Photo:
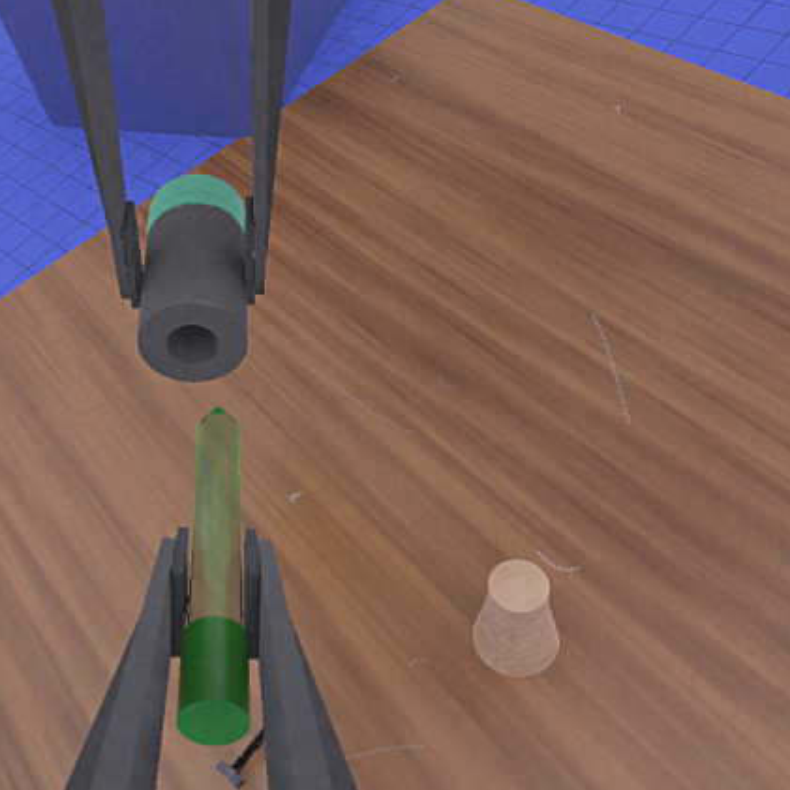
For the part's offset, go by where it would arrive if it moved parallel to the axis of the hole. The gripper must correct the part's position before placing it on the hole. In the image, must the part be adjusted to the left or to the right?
To the left
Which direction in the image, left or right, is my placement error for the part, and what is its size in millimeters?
Right, 6.0 mm
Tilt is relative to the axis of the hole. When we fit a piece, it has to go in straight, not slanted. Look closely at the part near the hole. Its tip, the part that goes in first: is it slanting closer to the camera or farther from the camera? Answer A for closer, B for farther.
B
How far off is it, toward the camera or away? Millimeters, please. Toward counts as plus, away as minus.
-1.7 mm
